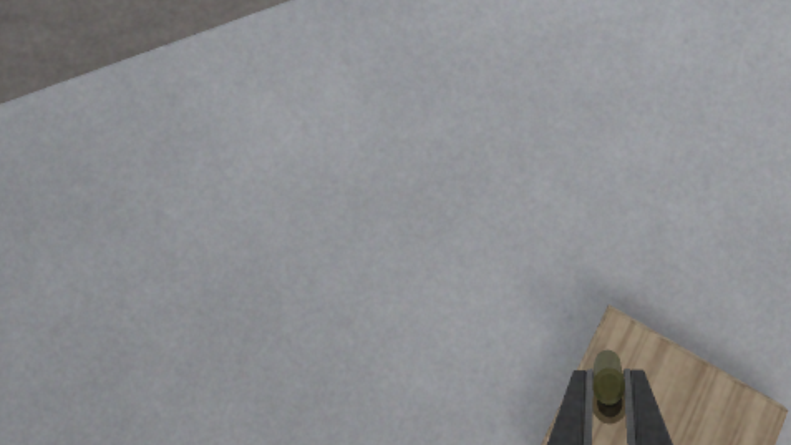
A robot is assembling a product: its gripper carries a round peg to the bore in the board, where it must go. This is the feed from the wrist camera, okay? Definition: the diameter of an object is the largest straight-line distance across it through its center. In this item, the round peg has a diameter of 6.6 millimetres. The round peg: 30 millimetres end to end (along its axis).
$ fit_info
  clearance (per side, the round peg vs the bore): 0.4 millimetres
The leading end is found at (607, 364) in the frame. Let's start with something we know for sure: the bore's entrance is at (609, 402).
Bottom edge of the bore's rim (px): (609, 417)
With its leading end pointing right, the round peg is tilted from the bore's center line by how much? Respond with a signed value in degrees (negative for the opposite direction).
-1
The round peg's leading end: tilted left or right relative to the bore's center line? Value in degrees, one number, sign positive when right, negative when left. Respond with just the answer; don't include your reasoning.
-1
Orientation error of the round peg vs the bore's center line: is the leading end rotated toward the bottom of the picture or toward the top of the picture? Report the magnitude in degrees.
Down, 2°
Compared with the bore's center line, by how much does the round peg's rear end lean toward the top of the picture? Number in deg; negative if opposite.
+2
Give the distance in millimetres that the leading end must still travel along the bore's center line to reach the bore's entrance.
Unclear from nearly end-on: probably 34 to 57 mm. A side view would help.
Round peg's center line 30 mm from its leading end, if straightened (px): (607, 392)
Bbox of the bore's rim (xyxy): [597, 388, 622, 417]
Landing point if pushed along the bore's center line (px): (607, 340)
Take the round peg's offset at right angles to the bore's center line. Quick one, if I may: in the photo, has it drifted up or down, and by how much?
Up, 16 mm
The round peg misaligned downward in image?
No
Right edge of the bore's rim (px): (622, 402)
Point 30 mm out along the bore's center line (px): (610, 432)
